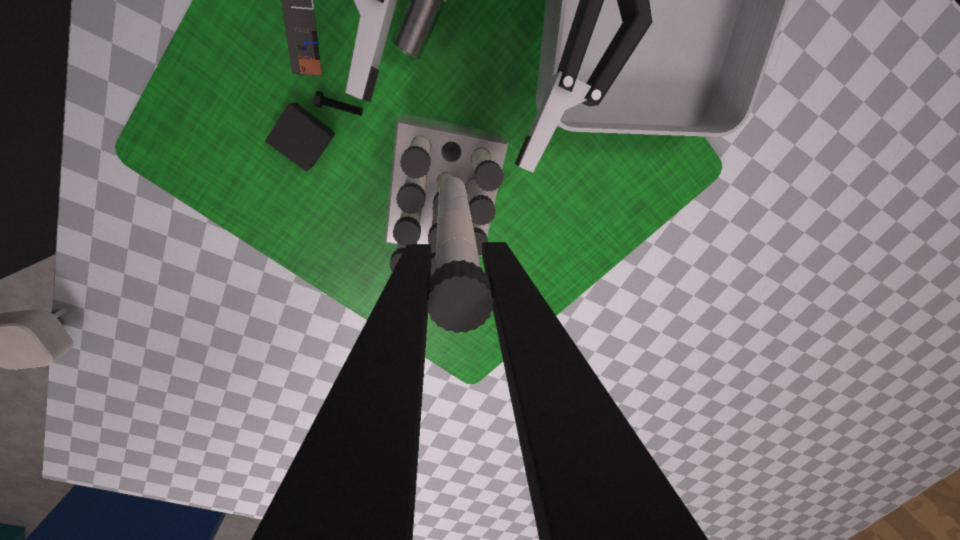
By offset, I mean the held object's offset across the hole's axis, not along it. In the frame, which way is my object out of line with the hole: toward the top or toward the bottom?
bottom
